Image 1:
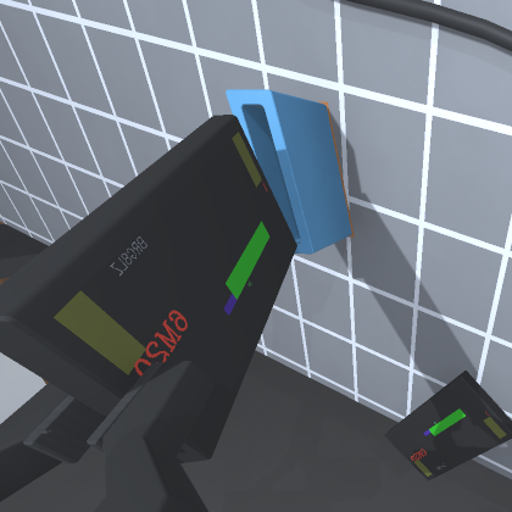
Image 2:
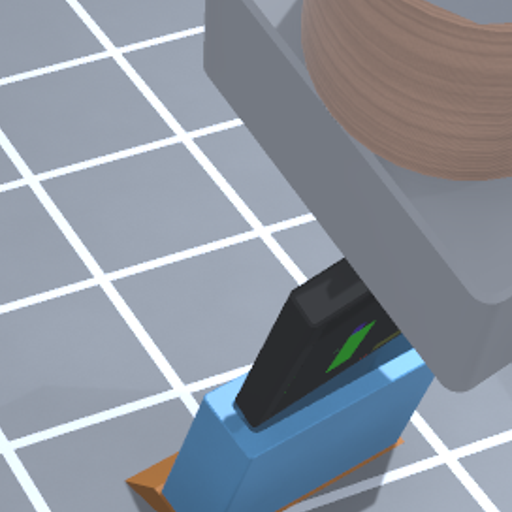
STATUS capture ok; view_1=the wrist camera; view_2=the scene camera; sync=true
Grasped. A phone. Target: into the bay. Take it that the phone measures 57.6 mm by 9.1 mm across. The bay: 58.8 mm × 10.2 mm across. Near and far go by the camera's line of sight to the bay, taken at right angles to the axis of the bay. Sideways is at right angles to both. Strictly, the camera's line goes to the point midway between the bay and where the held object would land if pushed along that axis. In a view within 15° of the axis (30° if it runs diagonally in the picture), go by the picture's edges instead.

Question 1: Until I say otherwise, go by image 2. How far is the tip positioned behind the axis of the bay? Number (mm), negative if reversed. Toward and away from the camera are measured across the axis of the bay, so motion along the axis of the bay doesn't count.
-3.3
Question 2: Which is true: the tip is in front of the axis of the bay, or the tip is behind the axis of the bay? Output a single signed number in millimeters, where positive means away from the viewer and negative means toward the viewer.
-3.3
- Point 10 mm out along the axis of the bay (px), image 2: [341, 350]
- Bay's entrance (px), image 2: [330, 371]
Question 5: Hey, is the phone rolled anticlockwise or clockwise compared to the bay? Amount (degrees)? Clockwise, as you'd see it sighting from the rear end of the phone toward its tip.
0°
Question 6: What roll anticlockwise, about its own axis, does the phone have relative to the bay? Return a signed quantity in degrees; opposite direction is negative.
0
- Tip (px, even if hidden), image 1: [261, 190]
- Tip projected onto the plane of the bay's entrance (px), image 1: [278, 187]
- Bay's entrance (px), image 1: [273, 180]
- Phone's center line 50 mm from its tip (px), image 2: [366, 309]
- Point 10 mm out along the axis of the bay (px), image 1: [260, 181]
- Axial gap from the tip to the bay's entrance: 12.6 mm
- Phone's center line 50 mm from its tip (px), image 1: [221, 251]
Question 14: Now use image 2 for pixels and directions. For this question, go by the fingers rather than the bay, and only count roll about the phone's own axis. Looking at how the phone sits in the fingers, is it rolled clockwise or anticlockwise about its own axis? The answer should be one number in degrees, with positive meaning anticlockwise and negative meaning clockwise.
-1
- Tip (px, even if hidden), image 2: [337, 353]
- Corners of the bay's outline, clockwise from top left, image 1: [240, 104], [262, 104], [301, 243], [282, 243]
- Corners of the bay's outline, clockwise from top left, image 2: [229, 403], [402, 310], [427, 340], [254, 434]
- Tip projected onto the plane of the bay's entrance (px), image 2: [324, 379]
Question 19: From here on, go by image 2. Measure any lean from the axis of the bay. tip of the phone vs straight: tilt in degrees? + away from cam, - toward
+22°
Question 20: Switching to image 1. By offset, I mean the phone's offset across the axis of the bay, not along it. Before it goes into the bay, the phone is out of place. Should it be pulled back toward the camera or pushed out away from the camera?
Pushed out
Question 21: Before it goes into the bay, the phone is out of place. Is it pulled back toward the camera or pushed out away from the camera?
Pulled back
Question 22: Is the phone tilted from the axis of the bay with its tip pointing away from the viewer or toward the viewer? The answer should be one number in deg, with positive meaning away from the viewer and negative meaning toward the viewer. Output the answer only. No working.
10
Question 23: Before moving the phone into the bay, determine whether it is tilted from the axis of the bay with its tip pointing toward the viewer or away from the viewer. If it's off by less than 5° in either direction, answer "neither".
Away
